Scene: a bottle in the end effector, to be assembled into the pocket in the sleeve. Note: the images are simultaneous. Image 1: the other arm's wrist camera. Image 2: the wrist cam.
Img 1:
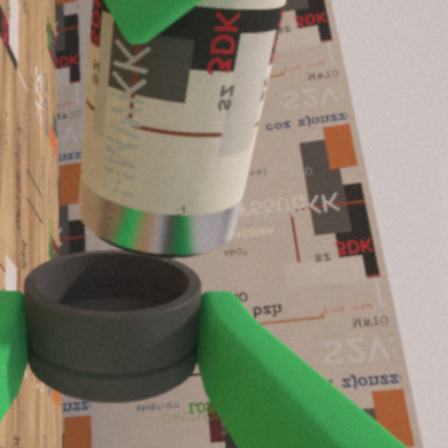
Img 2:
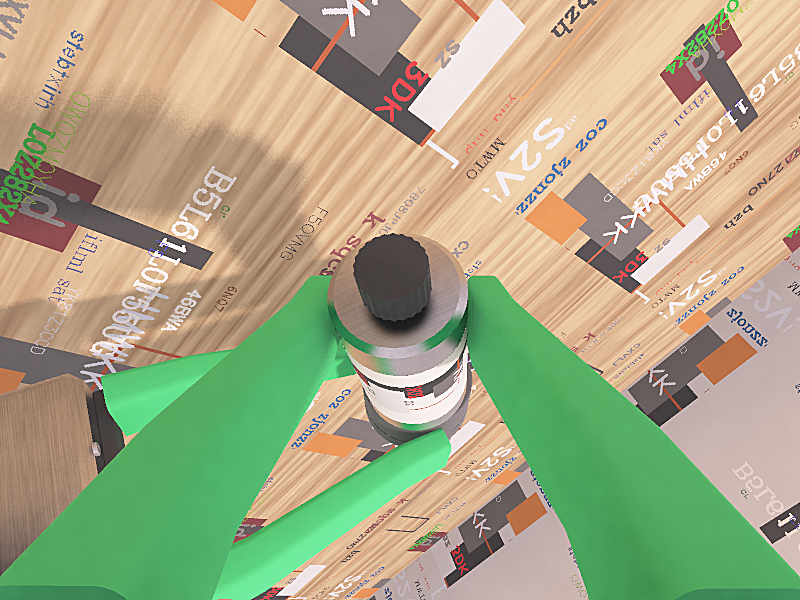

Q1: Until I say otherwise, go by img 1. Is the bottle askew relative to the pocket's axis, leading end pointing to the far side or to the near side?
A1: far side
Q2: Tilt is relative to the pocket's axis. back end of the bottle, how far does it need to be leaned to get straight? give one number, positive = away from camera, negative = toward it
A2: +8°
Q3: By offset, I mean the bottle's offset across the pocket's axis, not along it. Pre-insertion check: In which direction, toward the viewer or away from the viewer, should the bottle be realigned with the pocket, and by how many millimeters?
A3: Away from the viewer, 5.1 mm
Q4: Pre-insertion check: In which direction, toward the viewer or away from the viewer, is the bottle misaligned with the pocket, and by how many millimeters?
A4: Toward the viewer, 5.1 mm
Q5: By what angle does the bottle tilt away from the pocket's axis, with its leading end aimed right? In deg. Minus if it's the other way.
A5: -6
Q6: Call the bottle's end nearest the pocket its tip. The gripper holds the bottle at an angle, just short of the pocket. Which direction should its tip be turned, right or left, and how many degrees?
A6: Right, 6 degrees
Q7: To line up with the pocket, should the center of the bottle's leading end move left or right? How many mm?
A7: left, 10.4 mm
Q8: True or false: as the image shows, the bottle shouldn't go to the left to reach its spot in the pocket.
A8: False
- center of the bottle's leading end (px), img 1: [155, 224]
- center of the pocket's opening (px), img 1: [112, 279]
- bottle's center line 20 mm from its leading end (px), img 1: [167, 142]
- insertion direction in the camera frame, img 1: [0.00, 0.90, 0.44]
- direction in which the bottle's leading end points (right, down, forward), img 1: [-0.10, 0.82, 0.56]
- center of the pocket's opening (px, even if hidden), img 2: [417, 375]
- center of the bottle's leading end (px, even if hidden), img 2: [416, 382]
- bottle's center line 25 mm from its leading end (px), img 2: [411, 358]
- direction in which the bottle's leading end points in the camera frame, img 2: [0.10, 0.45, 0.89]
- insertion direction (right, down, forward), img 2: [0.01, 0.58, 0.81]
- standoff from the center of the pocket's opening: 16.5 mm
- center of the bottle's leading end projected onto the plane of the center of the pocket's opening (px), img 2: [416, 401]
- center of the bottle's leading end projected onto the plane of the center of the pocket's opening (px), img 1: [153, 287]
